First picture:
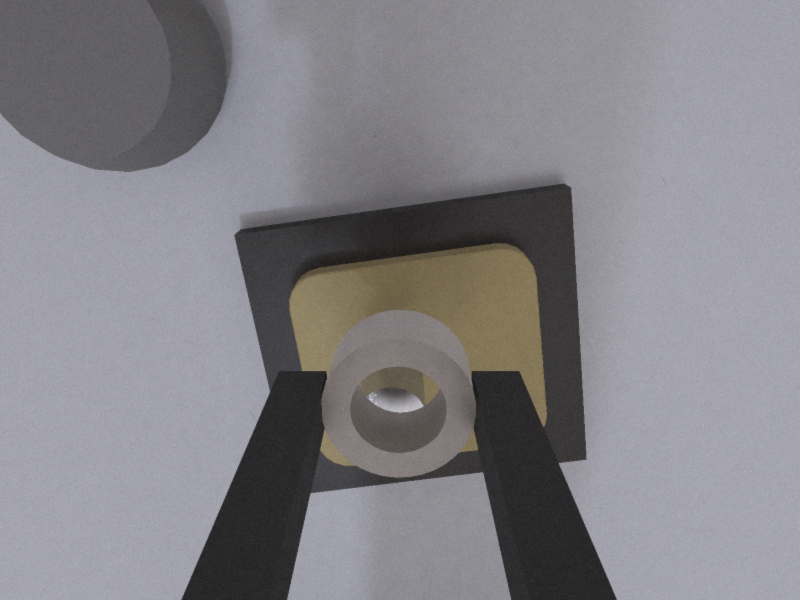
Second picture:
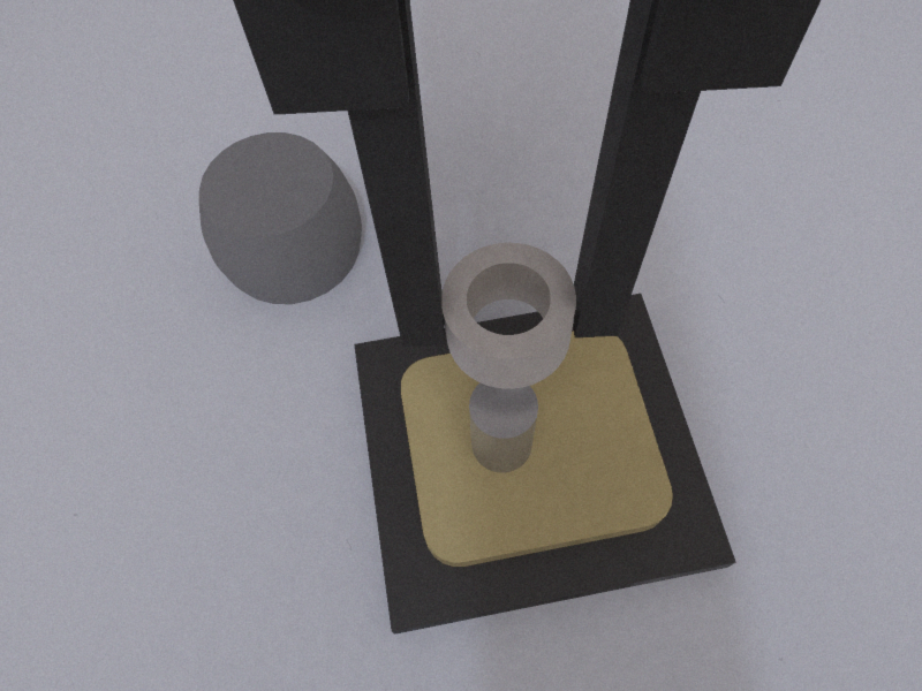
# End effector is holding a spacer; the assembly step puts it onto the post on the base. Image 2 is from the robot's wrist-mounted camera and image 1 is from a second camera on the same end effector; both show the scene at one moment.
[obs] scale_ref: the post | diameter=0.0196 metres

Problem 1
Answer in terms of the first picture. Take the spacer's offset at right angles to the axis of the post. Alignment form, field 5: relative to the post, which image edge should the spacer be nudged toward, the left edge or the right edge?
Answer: Left edge

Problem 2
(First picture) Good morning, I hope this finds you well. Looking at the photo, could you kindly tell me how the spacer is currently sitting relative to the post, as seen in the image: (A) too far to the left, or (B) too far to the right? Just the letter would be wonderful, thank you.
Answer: B

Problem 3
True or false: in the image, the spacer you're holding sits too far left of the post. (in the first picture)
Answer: False

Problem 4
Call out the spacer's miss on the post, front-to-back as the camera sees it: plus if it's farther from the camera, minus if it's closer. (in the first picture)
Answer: -18.4 mm

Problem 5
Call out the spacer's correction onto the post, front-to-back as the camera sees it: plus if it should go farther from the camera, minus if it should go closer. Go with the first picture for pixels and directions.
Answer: +18.4 mm

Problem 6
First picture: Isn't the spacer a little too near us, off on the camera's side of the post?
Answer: Yes
